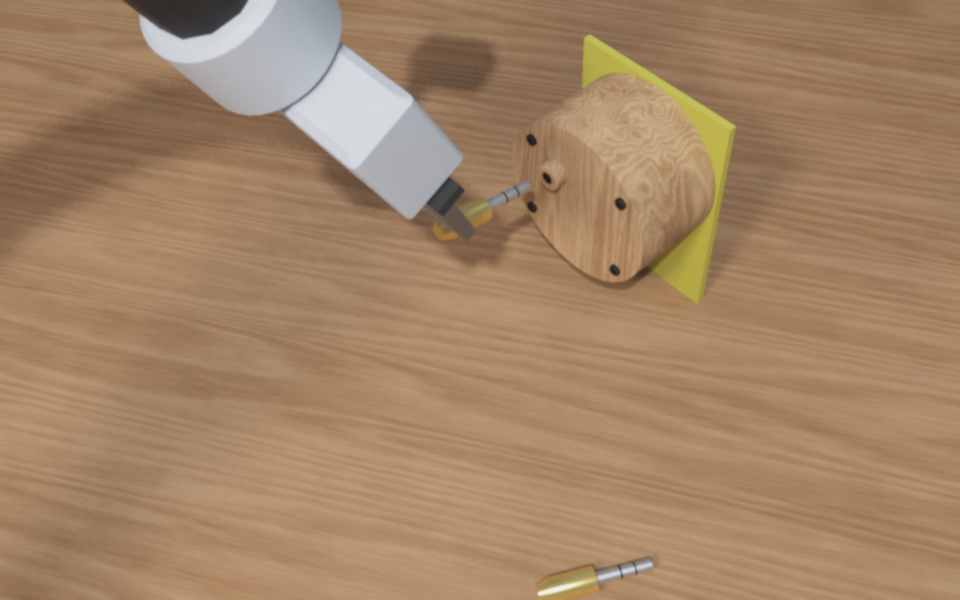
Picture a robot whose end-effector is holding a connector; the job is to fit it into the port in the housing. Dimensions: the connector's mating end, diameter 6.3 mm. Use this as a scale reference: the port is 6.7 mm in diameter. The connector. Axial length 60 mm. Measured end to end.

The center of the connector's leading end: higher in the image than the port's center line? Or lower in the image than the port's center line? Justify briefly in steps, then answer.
Leading end at (528, 185), port at (547, 178)
Gap along the axis ≈ 10.3 mm
Pushed straight in, it lands at (543, 175)
Its miss has a component of 4.8 px up in the image
Scale that way ≈ 1.91 px/mm
Offset = 4.8 / 1.91 = 2.5 mm
=> higher

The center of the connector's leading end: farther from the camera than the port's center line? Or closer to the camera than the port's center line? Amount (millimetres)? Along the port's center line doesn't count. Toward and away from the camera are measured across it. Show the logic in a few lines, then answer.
Leading end at (528, 185), port at (547, 178)
Gap along the axis ≈ 10.3 mm
Pushed straight in, it lands at (543, 175)
Its miss has a component of 1.6 px farther from the camera
Scale that way ≈ 0.94 px/mm
Offset = 1.6 / 0.94 = 1.7 mm
=> 1.7 mm farther

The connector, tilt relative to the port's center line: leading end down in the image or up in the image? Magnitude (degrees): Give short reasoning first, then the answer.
Leading end at (528, 185)
50 mm back along its center line: (453, 224)
If it were straight, that would be at (456, 235)
The difference has a component of 10.8 px up in the image
At about 1.99 px/mm, that's 10.8 / 1.99 = 5.4 mm
Its back end leans asin(5.4 / 50) = 6° that way, so its leading end points down in the image
=> 6° down

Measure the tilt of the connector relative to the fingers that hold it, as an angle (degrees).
58

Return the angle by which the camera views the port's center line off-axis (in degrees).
61

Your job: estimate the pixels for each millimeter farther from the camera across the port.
0.9
